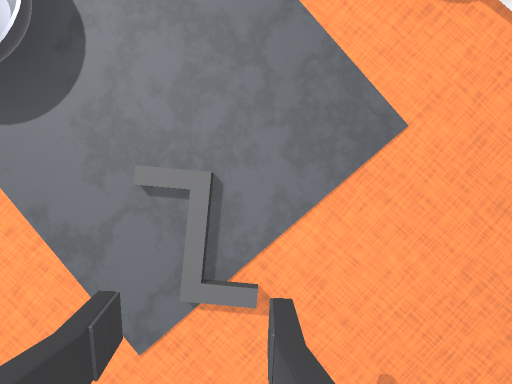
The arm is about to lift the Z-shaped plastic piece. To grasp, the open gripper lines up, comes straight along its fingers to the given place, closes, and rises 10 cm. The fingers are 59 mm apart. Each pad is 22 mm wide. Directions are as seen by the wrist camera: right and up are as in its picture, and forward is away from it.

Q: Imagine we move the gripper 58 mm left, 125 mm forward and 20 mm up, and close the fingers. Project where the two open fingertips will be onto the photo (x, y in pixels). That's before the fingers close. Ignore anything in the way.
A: [111, 229] and [187, 232]

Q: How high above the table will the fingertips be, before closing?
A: 5 mm

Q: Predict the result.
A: A finger hits the Z-shaped plastic piece on the way in.

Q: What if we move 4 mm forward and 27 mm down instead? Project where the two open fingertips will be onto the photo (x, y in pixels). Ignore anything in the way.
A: [125, 376] and [268, 383]
